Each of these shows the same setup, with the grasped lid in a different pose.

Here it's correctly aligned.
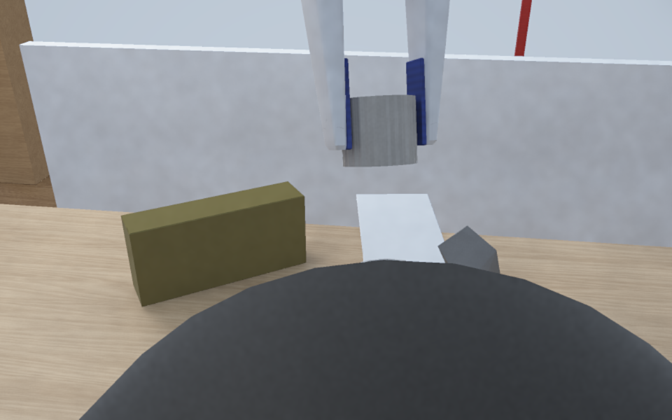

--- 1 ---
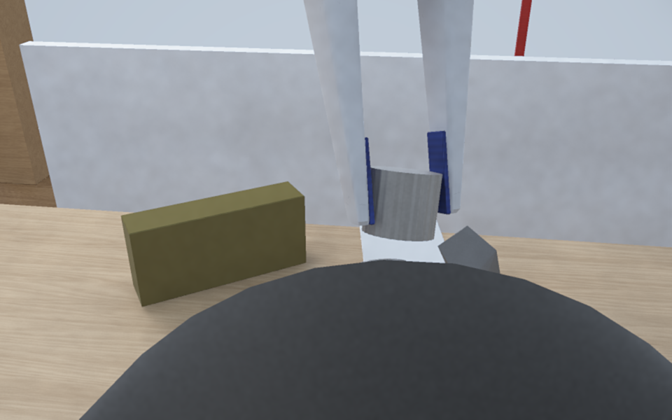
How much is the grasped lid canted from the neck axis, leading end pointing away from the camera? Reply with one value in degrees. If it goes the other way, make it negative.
0
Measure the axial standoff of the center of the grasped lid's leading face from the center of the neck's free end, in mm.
7.7

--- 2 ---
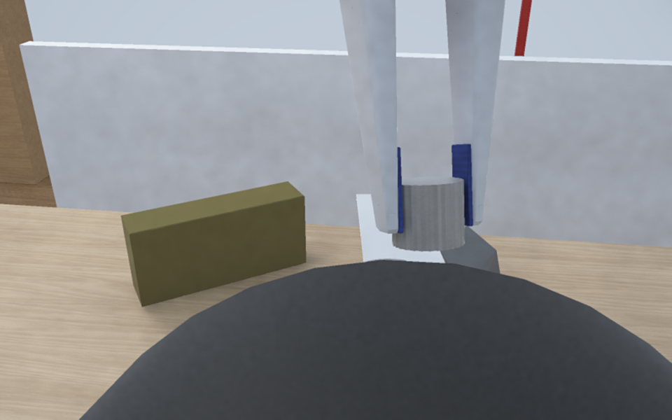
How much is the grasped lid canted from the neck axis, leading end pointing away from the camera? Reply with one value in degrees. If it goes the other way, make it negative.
2
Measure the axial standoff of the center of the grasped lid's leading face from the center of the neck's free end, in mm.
4.3

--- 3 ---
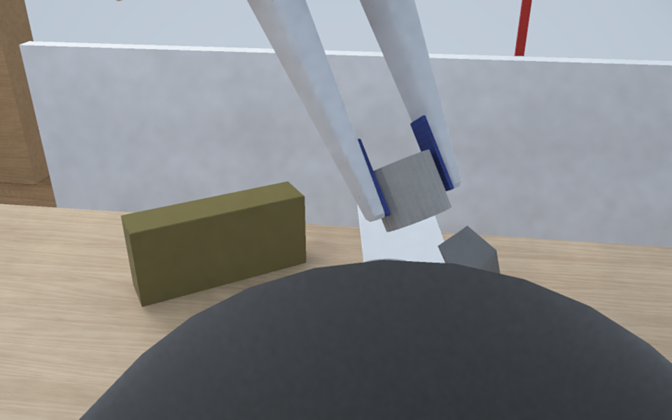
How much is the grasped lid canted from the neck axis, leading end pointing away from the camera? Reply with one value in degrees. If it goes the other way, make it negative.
-5
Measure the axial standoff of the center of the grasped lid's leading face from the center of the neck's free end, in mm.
10.2

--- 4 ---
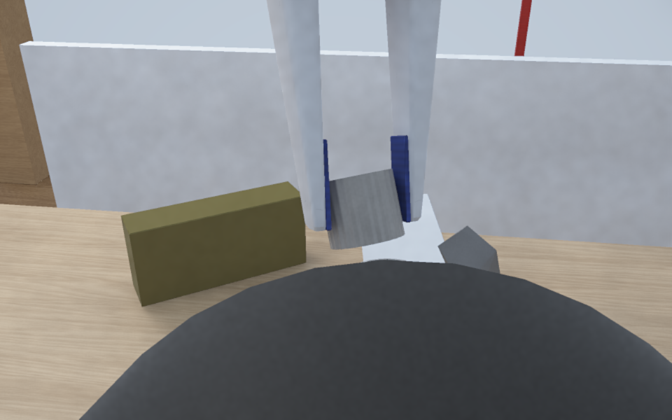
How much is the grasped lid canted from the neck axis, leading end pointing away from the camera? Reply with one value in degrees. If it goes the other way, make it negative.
-4
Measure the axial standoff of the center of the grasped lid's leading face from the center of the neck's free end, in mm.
7.2

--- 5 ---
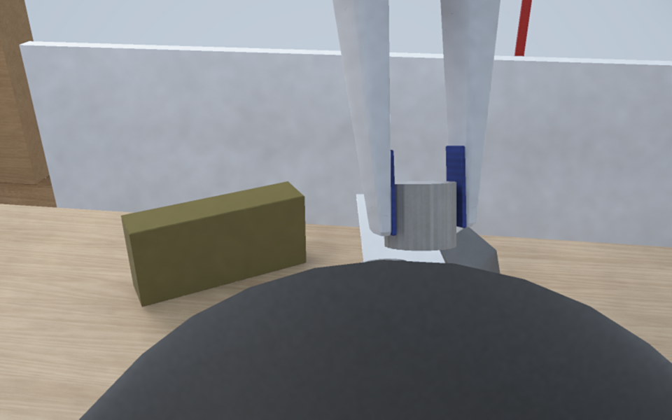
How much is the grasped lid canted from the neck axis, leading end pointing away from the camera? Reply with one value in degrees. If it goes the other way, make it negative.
-2
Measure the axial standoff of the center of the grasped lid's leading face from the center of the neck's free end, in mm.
3.8

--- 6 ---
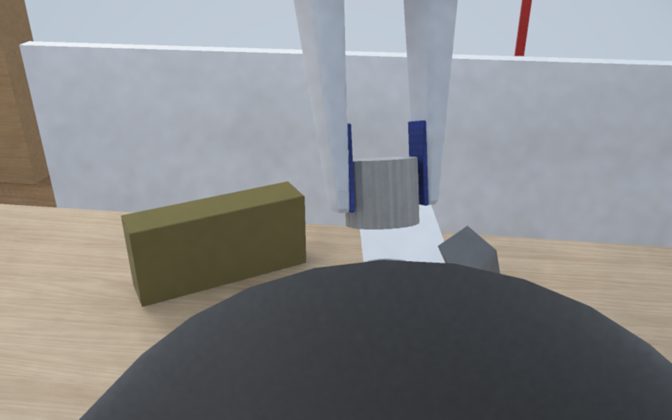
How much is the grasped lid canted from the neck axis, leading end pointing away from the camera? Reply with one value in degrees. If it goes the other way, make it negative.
0
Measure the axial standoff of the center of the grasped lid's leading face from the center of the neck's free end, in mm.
10.9

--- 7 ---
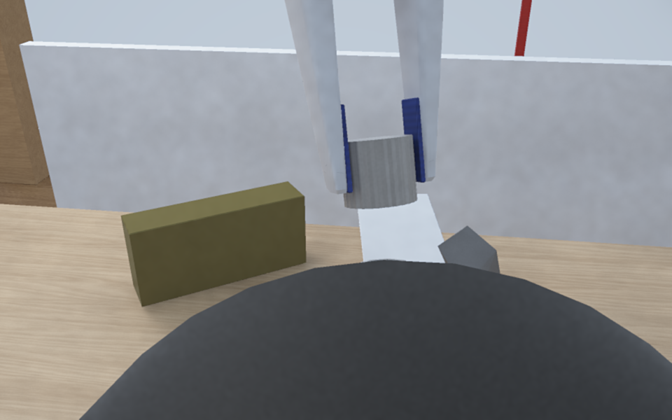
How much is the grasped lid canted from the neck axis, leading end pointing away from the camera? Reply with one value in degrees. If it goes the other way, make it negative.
2
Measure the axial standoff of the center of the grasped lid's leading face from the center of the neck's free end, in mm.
16.3
